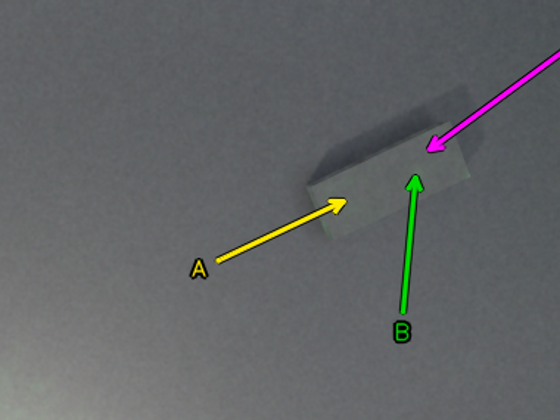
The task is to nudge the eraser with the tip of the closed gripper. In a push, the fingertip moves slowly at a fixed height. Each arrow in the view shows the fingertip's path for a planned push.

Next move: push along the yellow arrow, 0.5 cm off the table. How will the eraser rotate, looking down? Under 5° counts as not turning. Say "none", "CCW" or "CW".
none
